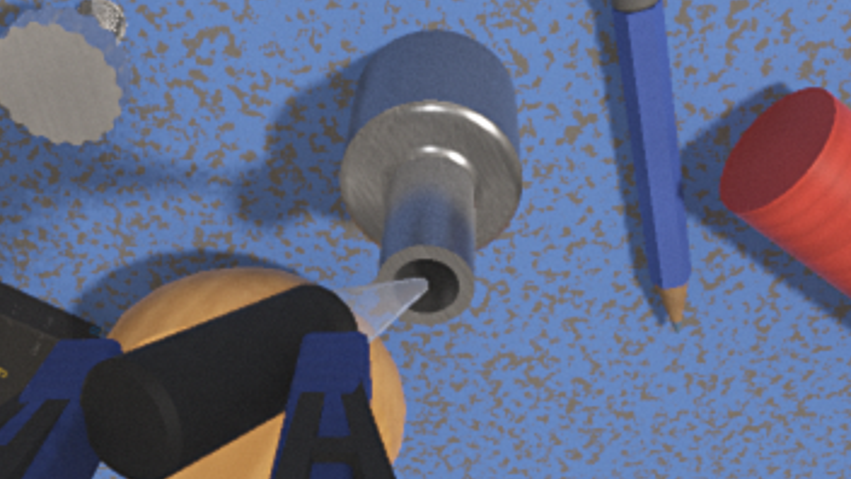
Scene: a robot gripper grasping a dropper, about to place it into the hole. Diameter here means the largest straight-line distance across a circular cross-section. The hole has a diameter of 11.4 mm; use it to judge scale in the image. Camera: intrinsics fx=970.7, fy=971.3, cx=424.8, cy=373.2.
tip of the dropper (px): [422, 284]
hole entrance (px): [425, 286]
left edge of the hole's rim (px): [391, 284]
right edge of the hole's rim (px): [459, 288]
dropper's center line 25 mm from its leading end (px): [334, 326]
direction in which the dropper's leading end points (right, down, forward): [0.46, -0.30, 0.84]
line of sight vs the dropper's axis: 31 degrees
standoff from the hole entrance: 11.8 mm
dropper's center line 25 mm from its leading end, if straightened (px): [415, 396]
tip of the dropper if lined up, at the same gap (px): [423, 331]
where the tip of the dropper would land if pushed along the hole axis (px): [424, 240]

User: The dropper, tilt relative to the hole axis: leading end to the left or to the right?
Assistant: right

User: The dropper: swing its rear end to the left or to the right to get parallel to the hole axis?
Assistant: right

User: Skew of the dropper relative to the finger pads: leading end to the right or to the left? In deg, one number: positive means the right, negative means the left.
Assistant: +27

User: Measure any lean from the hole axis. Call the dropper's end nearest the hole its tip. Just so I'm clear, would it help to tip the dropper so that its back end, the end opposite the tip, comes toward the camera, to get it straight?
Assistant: No

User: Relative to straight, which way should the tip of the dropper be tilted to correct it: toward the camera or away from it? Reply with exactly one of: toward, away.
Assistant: toward

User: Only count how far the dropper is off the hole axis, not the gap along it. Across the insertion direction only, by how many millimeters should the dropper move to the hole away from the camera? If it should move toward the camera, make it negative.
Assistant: +9.2 mm

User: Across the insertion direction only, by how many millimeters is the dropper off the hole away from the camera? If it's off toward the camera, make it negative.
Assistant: -9.2 mm

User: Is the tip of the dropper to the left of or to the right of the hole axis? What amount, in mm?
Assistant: 0.6 mm left

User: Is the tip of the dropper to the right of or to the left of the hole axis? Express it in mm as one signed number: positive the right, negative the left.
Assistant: -0.6
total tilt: 33 degrees
